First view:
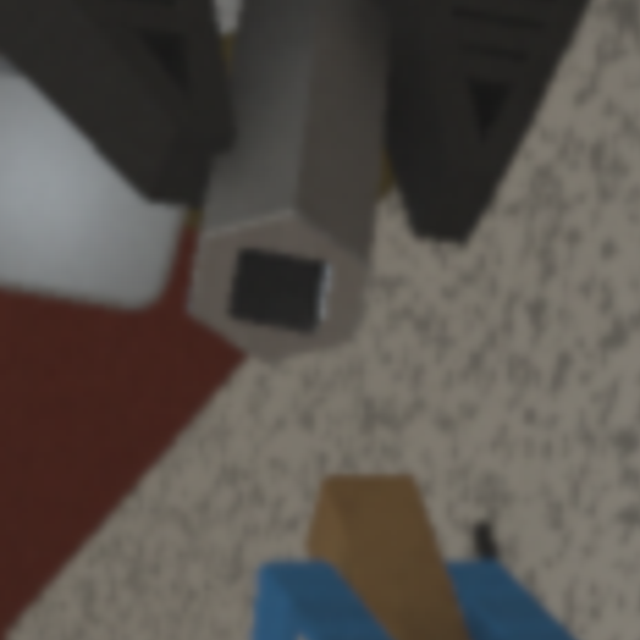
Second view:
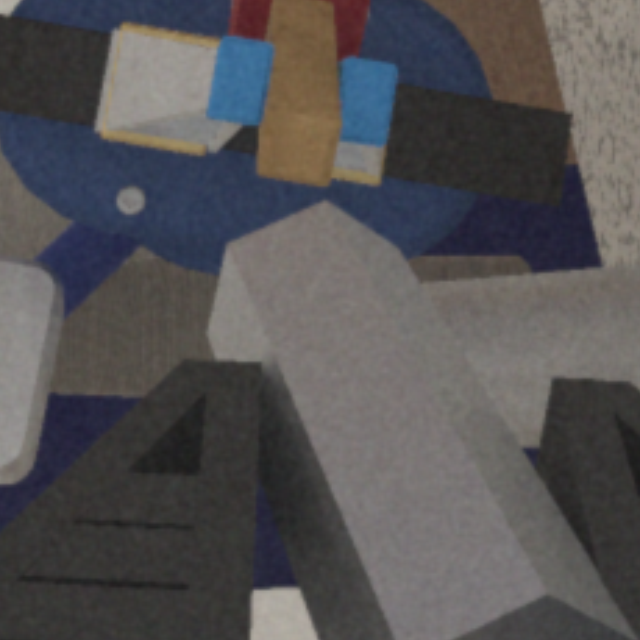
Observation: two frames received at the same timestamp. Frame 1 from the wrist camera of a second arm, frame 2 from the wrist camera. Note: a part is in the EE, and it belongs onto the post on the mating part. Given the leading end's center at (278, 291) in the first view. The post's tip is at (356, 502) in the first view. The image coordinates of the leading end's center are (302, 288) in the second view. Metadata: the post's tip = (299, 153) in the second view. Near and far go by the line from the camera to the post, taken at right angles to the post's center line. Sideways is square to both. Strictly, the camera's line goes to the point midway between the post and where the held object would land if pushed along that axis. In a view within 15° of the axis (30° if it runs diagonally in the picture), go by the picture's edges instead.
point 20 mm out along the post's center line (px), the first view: (292, 306)
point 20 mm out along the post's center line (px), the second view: (299, 278)
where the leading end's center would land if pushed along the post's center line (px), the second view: (301, 140)
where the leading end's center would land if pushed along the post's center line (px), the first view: (352, 516)
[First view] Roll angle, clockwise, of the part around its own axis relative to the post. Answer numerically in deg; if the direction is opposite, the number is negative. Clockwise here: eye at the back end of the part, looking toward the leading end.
1.2
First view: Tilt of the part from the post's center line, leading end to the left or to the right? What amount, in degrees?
16.1° left
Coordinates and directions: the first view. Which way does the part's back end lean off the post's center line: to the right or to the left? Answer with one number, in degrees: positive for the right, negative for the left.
16.1
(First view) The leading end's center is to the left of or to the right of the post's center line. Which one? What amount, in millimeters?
1 mm left
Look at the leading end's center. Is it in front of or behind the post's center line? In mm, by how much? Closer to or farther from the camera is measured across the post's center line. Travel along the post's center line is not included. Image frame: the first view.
1 mm behind
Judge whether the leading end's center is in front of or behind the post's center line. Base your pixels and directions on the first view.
behind
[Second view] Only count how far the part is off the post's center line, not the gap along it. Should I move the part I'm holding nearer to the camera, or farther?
I should move it farther.
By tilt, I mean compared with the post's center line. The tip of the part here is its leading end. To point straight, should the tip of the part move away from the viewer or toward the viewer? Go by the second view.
away
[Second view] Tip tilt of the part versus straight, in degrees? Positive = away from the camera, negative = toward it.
-5.1°
